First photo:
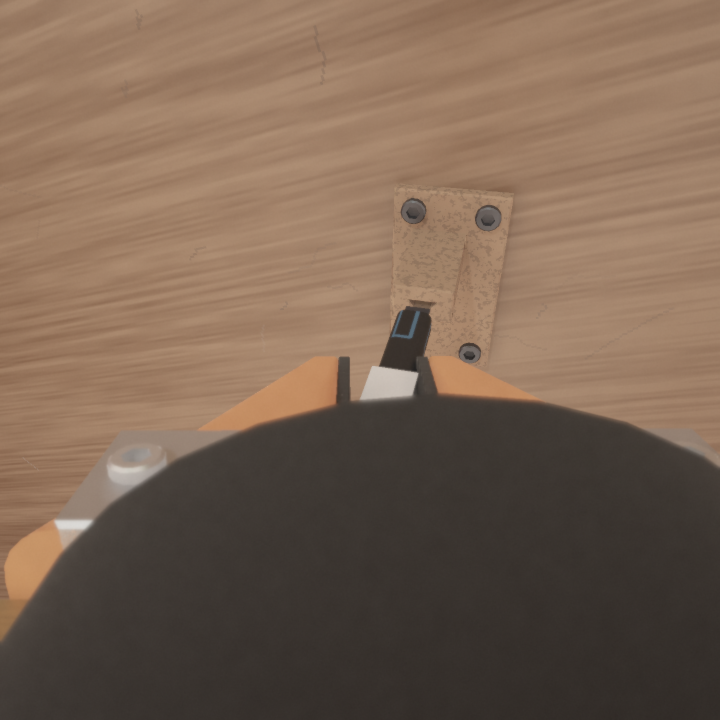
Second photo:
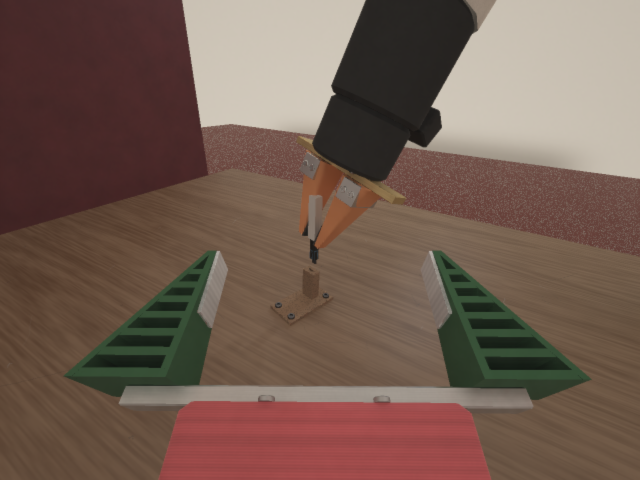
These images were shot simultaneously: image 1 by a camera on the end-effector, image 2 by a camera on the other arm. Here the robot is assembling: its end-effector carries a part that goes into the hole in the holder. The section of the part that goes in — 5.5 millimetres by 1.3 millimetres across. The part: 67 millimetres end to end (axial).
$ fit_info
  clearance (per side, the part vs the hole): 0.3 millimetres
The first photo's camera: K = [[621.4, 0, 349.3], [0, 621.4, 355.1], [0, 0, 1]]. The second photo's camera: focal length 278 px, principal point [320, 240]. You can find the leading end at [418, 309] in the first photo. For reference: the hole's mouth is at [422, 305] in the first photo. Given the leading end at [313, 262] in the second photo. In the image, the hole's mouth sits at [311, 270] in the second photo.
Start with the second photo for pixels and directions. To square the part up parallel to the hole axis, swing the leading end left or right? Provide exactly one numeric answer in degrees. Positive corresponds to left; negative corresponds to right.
0.7
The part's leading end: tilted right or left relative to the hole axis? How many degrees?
0.7° right
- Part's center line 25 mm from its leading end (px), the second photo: [314, 239]
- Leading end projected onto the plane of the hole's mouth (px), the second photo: [313, 268]
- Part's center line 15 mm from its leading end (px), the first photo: [405, 349]
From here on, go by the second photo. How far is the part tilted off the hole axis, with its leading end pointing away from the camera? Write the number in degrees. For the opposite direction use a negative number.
-0.7
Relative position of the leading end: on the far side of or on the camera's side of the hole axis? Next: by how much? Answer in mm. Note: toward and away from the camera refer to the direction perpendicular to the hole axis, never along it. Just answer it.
2.2 mm to the far side
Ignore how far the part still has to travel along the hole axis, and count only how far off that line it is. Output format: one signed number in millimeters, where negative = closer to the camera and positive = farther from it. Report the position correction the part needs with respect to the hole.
-2.2
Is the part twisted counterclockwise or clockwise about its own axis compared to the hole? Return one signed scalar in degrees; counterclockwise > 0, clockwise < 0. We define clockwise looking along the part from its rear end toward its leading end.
0.0
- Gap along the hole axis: 6.8 mm
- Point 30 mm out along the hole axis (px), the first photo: [399, 386]
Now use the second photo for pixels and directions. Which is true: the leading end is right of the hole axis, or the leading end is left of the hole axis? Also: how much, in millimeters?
2.2 mm right
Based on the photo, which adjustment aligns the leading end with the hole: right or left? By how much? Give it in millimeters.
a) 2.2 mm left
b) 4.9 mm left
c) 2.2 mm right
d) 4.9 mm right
a
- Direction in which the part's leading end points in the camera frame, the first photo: [0.25, -0.60, 0.76]
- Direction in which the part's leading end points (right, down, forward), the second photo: [-0.03, 0.88, 0.47]
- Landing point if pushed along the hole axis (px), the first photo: [422, 293]
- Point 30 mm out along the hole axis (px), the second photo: [312, 242]
